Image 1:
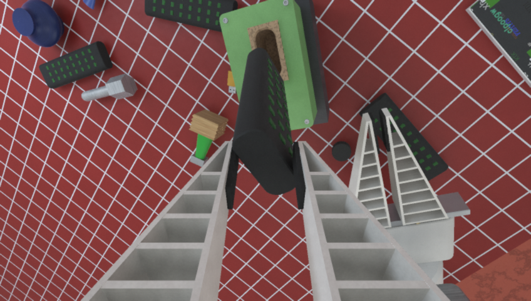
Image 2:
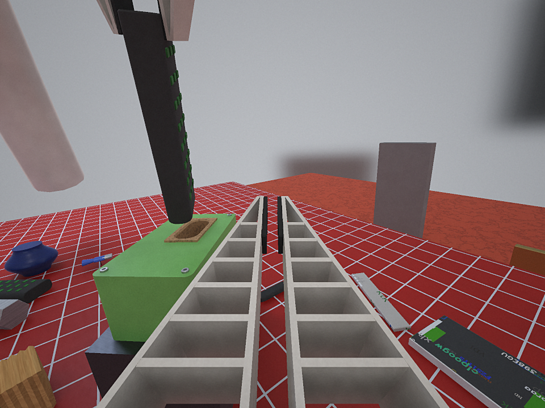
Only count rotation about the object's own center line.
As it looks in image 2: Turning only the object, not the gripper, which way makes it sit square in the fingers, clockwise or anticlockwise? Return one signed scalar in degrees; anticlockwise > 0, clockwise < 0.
-30
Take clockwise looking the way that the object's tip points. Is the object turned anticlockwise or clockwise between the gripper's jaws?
Anticlockwise
